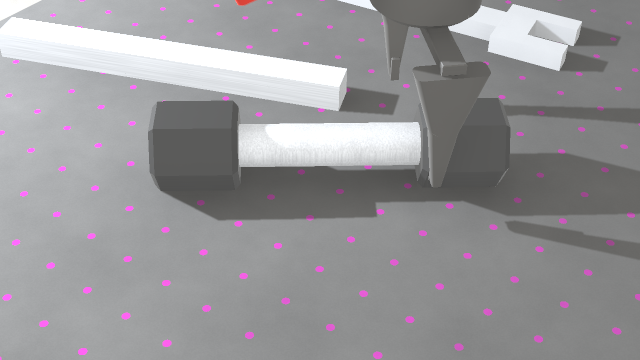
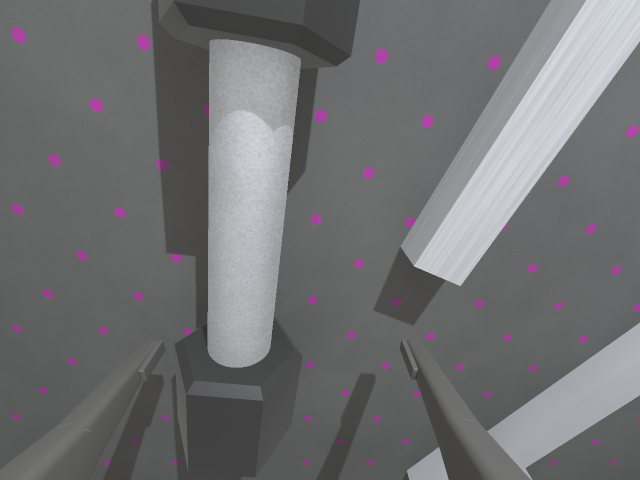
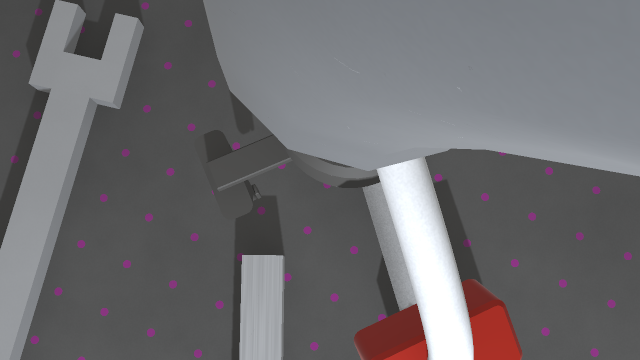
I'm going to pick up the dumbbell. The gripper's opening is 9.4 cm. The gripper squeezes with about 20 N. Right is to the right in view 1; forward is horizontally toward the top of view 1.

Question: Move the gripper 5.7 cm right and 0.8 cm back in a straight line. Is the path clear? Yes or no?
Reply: Yes
